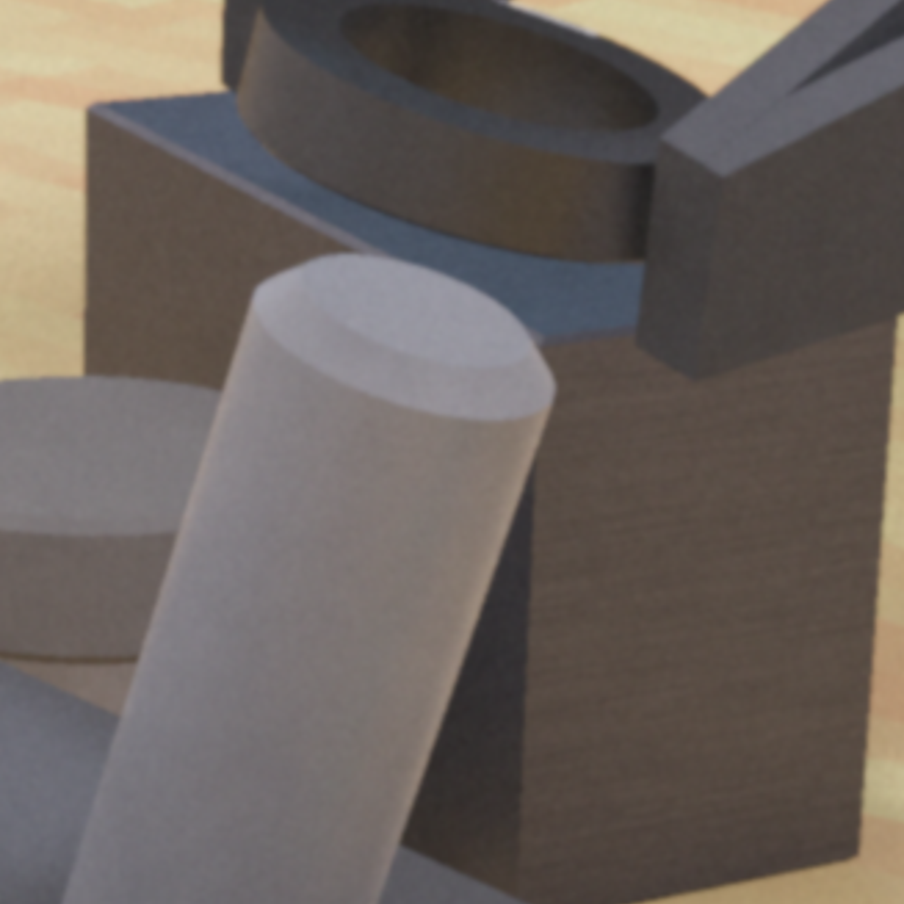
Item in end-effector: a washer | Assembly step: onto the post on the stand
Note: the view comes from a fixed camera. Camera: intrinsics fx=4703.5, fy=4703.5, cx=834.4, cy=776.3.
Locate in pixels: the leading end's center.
(472, 167)

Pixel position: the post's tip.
(416, 310)

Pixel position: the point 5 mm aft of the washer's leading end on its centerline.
(498, 74)

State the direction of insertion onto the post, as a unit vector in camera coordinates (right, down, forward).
[-0.33, 0.85, 0.42]

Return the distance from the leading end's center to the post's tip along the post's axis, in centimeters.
0.79

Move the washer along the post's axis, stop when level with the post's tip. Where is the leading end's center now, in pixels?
(425, 308)

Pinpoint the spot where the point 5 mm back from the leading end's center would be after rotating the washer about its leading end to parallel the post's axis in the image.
(502, 76)

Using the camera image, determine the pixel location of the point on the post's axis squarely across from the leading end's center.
(463, 169)

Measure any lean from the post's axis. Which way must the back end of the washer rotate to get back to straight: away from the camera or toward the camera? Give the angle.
Toward the camera, 2.2°

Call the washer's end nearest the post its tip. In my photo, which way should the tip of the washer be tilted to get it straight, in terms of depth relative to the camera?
Away from the camera

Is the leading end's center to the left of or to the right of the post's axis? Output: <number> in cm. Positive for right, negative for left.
+0.04

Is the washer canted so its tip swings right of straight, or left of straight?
Right

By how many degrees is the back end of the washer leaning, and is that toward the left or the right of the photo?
2.7°, toward the left.

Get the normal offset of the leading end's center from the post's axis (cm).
0.08
